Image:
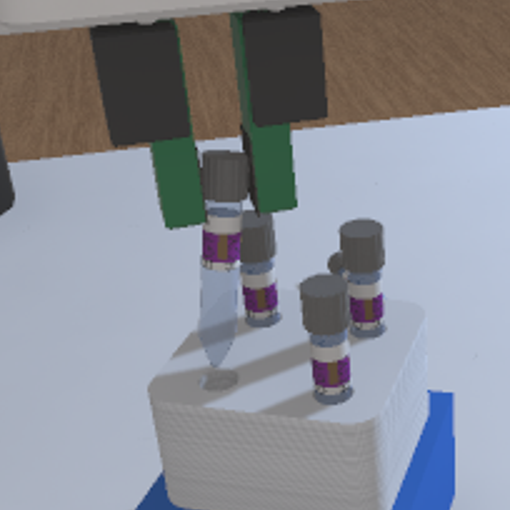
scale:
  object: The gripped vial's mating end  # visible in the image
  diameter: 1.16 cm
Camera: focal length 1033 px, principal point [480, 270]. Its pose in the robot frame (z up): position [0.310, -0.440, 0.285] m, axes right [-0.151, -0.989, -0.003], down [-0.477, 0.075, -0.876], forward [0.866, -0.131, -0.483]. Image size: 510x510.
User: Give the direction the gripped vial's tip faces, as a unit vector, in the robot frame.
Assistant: [-0.18, 0.15, -0.97]
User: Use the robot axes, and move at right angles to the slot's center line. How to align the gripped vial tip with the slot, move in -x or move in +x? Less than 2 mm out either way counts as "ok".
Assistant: -x
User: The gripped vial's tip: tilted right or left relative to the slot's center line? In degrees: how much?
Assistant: Left, 10 deg
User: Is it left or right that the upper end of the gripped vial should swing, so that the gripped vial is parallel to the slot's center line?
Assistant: Left
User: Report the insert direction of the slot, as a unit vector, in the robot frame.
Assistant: [0.00, 0.00, -1.00]
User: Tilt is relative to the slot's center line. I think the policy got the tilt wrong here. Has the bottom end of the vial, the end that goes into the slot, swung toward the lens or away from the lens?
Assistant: toward
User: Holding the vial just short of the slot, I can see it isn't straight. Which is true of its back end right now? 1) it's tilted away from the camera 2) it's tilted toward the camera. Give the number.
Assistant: 1
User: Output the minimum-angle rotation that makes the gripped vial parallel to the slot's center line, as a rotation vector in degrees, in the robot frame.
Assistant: [-9, -10, 0]
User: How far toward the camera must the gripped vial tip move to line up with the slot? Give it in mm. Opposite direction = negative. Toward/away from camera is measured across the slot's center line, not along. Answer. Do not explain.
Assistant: +7.9
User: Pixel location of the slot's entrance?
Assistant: [219, 380]
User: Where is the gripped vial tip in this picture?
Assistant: [215, 365]
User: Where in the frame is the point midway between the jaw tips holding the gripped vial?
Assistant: [229, 210]
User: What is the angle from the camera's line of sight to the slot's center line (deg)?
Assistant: 56 deg
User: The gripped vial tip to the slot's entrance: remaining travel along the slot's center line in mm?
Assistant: 0.5 mm
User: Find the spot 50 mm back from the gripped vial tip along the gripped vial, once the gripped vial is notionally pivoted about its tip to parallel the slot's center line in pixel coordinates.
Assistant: [194, 229]
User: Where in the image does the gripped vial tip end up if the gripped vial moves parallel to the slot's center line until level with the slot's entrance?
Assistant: [215, 367]
